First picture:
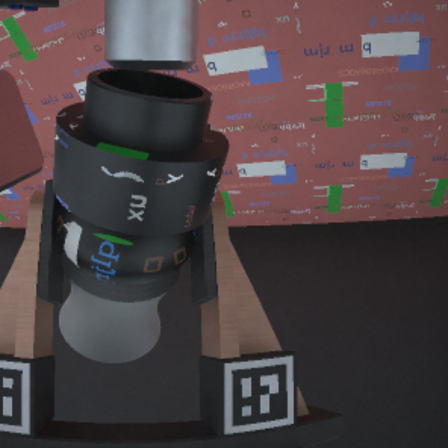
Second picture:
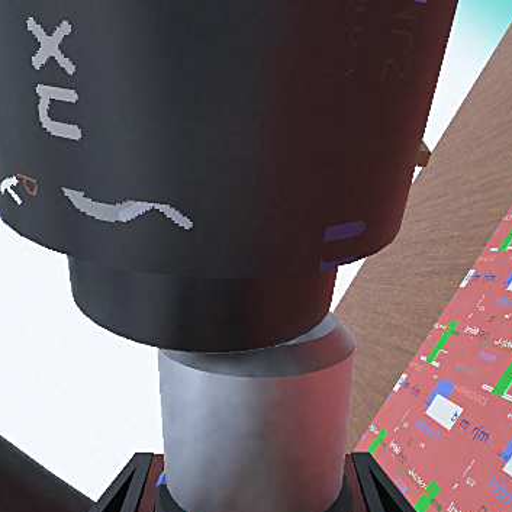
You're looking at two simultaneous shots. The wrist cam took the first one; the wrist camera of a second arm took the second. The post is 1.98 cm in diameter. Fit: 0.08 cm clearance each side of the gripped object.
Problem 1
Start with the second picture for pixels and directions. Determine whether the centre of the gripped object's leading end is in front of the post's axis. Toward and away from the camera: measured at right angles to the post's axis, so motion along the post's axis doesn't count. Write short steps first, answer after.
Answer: The second picture: leading end at (205, 285), post at (256, 316)
The first picture: leading end at (150, 82), post at (151, 68)
Let g be the gap along the axis, d the offset away from the second picture's camera, and s the offset to the right in the second picture
s ≈ -5.1 mm
In the second picture it looks 3.0 mm out along the axis: 0.95 g + 0.32 d + 0.02 s = 3.0
In the first picture it looks 0.0 mm across the axis (right is positive): 0.93 d + 0.37 s = 0.0
Solving: g = 2.6 mm, d = 2.0 mm
So: no

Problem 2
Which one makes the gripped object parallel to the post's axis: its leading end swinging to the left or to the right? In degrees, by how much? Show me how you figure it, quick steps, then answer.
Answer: Leading end at (205, 285)
20 mm back along its center line: (214, 54)
If it were straight, that would be at (199, 56)
The difference has a component of 16.4 px to the right
At about 12.28 px/mm, that's 16.4 / 12.28 = 1.3 mm
Its back end leans asin(1.3 / 20) = 4° that way, so its leading end points to the left
So: right, 4°

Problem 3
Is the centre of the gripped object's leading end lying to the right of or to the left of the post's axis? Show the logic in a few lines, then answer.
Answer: Leading end at (205, 285), post at (256, 316)
Gap along the axis ≈ 2.6 mm
Pushed straight on, it lands at (205, 309)
Its miss has a component of 51.0 px to the left
Scale that way ≈ 9.94 px/mm
Offset = 51.0 / 9.94 = 5.1 mm
So: left

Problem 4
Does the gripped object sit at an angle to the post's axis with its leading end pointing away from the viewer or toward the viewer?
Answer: away
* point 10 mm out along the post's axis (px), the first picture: (150, 114)
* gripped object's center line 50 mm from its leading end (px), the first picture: (118, 271)
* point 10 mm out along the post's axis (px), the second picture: (258, 212)
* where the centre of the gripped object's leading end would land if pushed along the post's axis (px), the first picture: (151, 69)

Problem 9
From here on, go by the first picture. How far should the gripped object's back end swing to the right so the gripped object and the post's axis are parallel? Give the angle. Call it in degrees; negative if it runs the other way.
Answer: 8

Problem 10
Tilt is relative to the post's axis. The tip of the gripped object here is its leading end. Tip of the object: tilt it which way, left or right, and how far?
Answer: 8° to the left
